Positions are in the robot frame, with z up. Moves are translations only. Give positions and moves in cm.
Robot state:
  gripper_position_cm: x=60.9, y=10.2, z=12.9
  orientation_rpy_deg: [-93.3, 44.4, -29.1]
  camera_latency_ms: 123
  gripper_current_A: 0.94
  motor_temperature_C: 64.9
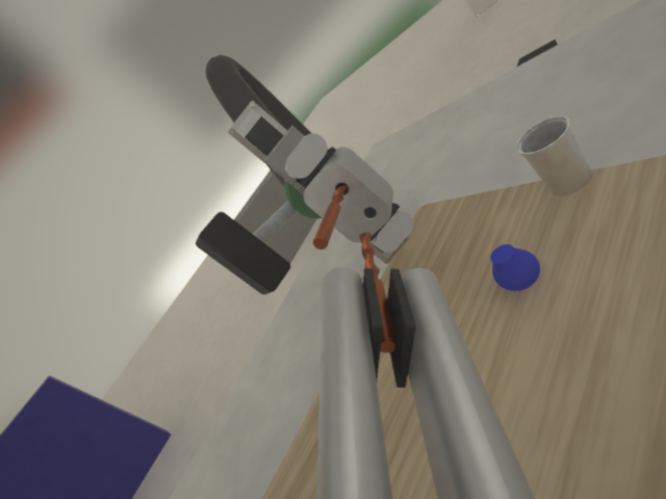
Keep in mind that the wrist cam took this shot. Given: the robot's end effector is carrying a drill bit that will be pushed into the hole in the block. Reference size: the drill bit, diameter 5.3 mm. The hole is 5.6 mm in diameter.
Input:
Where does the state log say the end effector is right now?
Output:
x=60.9, y=10.2, z=12.9
